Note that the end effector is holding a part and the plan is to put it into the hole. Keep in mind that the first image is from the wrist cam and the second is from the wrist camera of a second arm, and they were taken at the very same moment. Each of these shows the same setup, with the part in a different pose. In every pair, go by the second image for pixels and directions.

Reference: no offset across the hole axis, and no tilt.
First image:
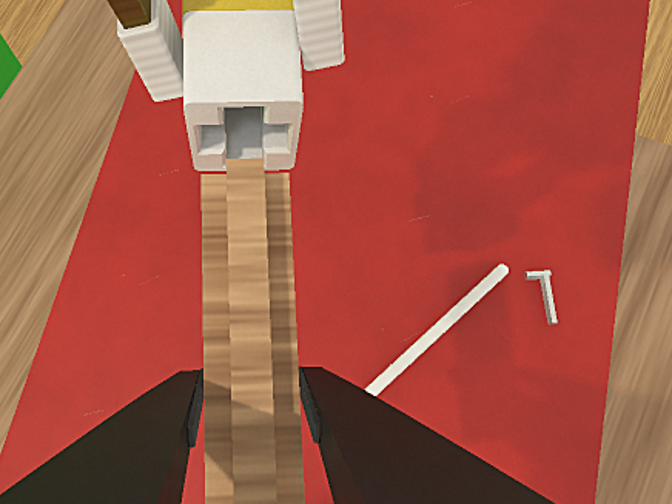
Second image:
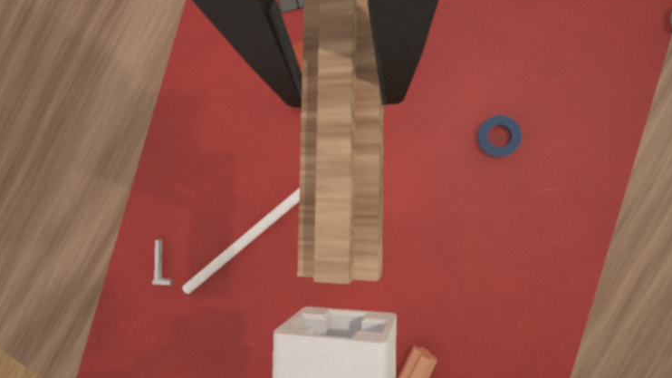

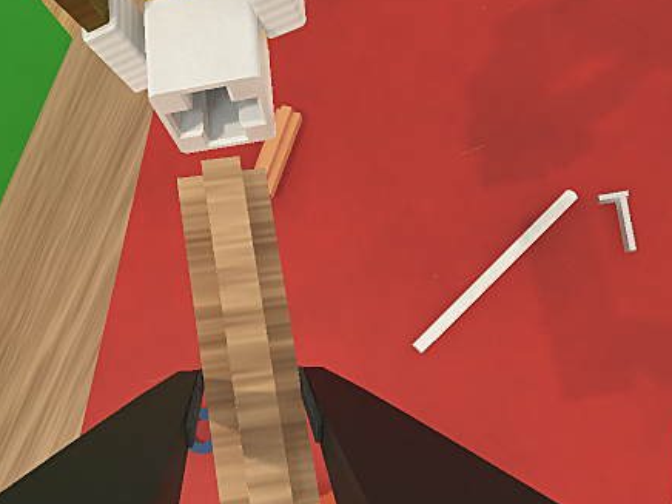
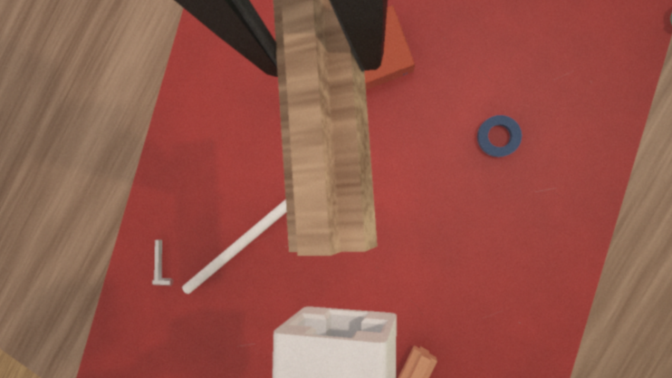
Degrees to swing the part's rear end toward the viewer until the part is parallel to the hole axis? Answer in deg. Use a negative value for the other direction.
-1
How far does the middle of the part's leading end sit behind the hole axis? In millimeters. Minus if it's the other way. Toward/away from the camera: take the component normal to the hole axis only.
-4.4
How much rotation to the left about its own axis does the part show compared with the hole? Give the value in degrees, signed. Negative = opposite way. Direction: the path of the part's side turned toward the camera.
+12
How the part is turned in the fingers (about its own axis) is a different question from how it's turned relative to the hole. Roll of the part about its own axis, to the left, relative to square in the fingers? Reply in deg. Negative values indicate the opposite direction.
+1
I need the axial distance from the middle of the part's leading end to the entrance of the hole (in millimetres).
19.4 mm

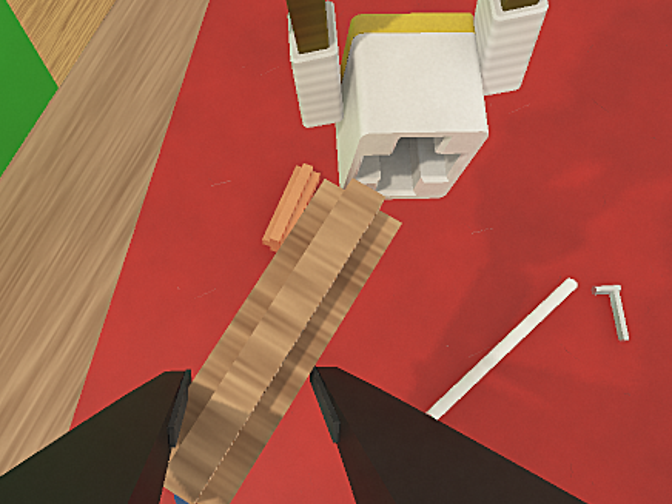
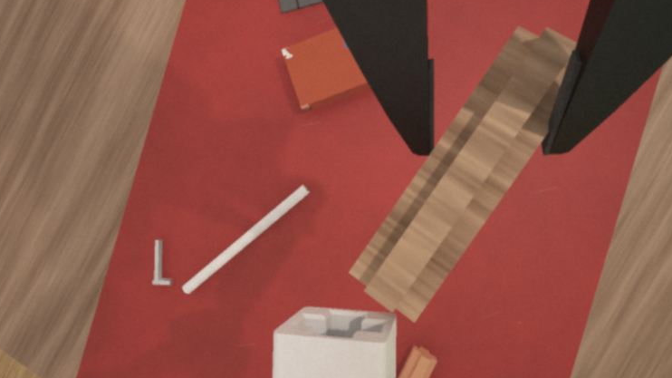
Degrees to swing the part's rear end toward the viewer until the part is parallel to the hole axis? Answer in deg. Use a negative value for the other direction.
-5
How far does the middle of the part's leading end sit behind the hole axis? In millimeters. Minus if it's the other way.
+4.0
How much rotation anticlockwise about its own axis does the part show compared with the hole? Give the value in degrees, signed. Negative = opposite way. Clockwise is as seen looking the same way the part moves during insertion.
0
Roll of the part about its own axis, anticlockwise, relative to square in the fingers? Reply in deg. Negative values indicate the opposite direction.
0
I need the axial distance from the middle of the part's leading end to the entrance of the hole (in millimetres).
6.8 mm

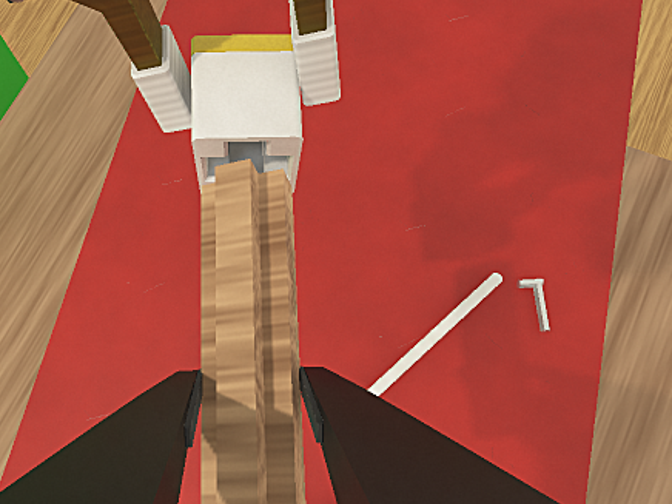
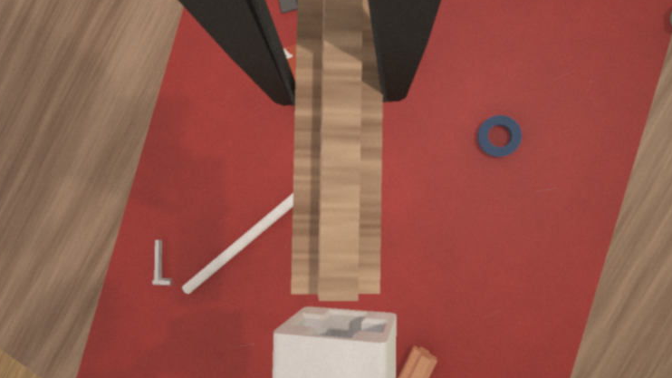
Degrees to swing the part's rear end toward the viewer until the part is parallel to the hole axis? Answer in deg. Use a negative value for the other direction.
-2
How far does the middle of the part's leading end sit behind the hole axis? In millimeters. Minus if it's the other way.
-8.5
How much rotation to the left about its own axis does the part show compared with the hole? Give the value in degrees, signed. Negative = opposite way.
-19
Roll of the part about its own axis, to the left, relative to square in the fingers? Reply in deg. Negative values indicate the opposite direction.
-19
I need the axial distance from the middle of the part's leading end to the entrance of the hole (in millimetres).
10.1 mm

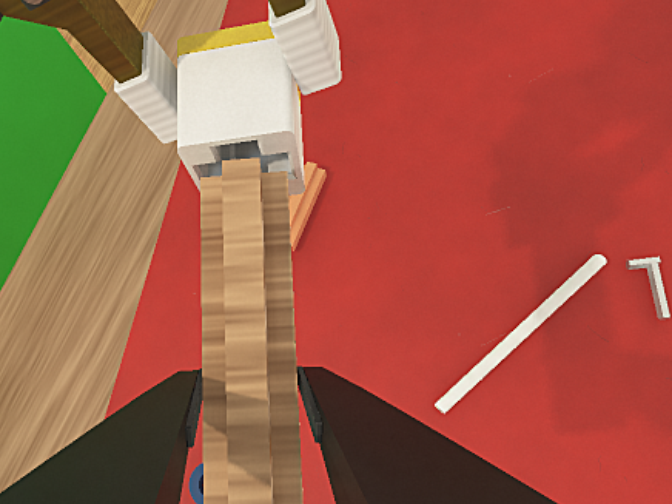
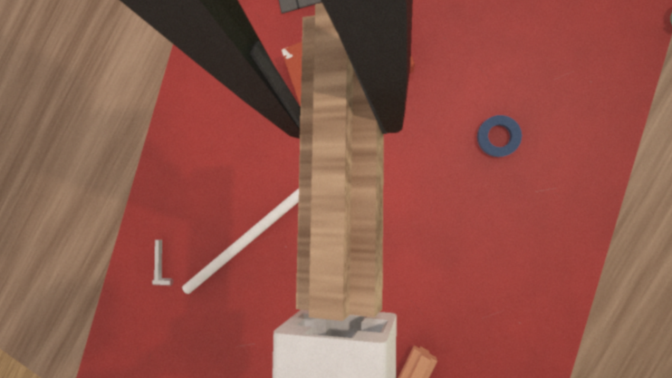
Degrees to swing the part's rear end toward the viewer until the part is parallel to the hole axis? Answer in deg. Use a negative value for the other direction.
0
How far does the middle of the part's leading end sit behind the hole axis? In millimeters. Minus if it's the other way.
-0.6
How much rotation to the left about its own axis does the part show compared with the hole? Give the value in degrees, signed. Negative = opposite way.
+6
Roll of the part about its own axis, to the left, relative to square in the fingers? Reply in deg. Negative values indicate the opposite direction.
-6
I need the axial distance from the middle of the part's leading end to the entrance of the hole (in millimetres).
3.5 mm

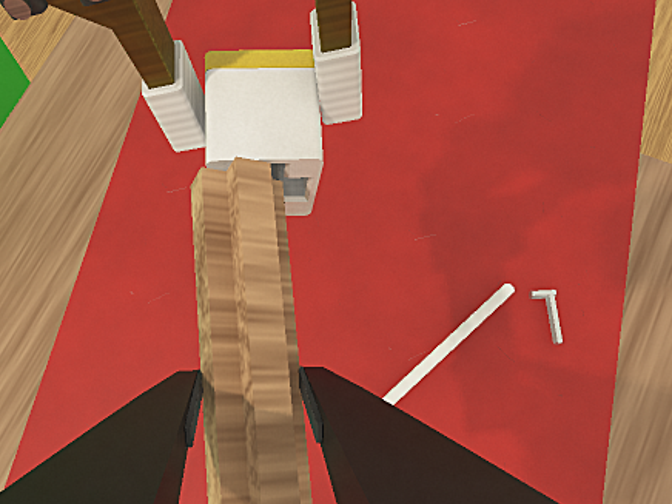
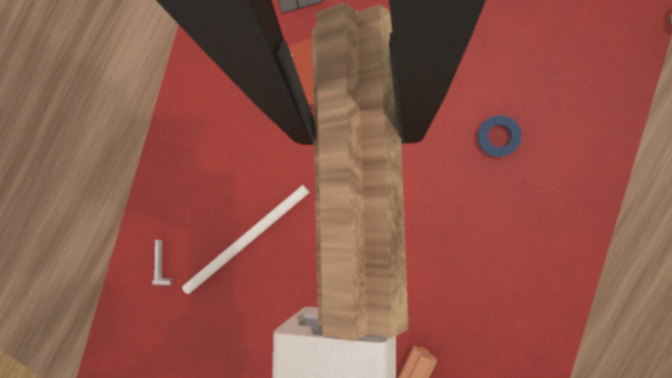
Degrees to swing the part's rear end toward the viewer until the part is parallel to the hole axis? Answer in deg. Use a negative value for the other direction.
+1
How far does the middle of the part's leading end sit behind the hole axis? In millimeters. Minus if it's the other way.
-6.0
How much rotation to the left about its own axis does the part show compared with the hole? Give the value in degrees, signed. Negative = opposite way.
+23
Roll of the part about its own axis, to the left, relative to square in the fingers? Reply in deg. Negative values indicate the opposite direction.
+23
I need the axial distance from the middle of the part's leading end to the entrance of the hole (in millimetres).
0.6 mm
